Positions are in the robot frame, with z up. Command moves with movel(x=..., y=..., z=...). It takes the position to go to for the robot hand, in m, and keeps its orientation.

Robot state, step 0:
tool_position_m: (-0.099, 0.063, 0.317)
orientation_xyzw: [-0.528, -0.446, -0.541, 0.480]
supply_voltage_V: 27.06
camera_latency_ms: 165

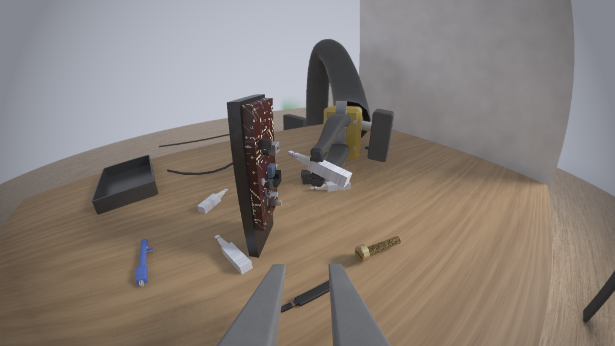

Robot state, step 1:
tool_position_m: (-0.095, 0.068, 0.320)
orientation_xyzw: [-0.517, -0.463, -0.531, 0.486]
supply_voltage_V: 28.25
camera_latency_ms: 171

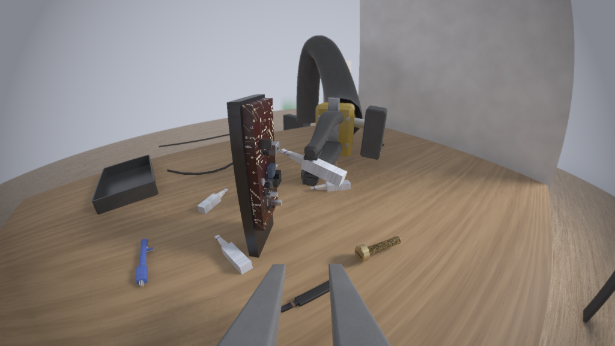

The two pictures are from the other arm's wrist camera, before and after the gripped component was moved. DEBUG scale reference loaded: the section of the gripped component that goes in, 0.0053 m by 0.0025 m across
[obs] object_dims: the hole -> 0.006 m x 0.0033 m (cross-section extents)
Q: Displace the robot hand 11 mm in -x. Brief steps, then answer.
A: Now at (-0.095, 0.068, 0.320)
Move by (-0.011, 0.000, 0.000)
x: -0.095 - 0.011 = -0.106
y: 0.068 + 0.000 = 0.068
z: 0.320 + 0.000 = 0.320
=> movel(x=-0.106, y=0.068, z=0.320)
